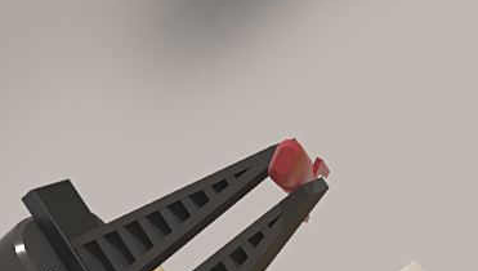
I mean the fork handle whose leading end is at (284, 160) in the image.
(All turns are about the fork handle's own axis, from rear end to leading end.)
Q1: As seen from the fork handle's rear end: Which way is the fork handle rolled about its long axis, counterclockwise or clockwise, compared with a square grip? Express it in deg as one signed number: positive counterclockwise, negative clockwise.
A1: -31
